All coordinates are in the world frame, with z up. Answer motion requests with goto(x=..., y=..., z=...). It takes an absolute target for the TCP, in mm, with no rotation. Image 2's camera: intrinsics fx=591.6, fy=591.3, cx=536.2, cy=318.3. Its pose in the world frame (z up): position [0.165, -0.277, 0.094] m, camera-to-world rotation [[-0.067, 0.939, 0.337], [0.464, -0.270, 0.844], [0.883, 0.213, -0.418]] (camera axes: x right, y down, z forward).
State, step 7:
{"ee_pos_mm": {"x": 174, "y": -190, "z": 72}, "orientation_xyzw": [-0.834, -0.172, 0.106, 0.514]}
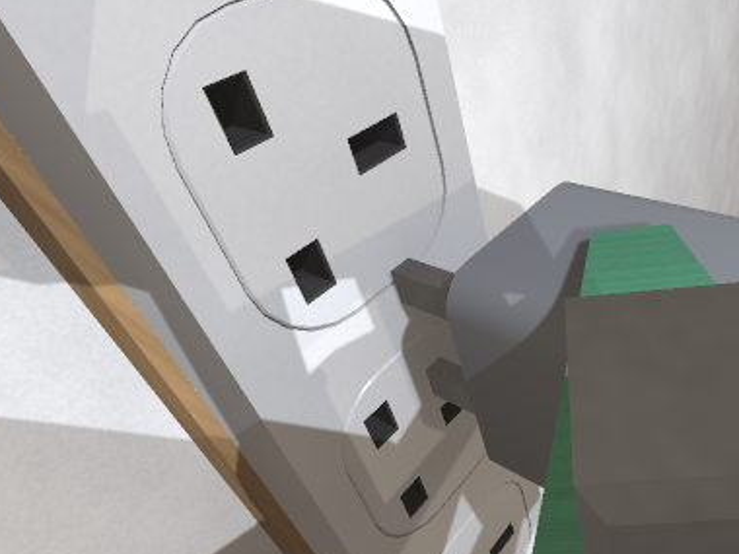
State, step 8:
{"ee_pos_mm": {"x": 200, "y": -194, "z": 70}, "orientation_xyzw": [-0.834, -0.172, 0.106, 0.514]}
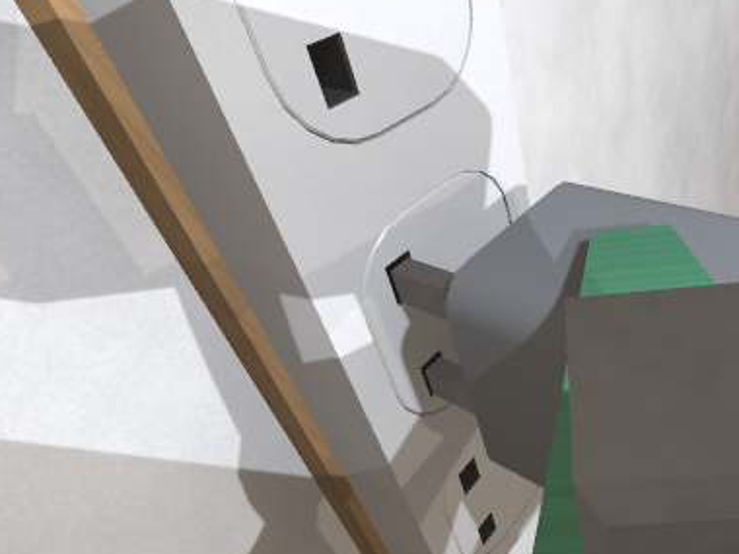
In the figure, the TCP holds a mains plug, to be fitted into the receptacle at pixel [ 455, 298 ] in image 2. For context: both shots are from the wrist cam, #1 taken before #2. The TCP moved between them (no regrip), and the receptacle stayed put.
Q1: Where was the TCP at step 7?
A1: {"x": 174, "y": -190, "z": 72}
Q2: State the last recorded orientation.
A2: [-0.834, -0.172, 0.106, 0.514]
